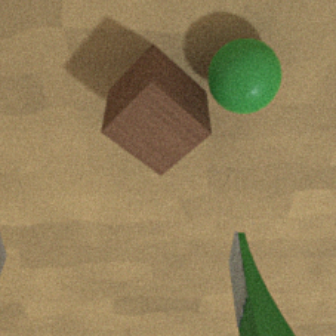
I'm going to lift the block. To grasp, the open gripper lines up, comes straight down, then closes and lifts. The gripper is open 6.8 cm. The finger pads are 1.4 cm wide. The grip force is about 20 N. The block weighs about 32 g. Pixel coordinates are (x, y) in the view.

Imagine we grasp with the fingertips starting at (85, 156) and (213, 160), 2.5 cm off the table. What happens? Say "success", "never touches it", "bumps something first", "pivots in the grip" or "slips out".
slips out
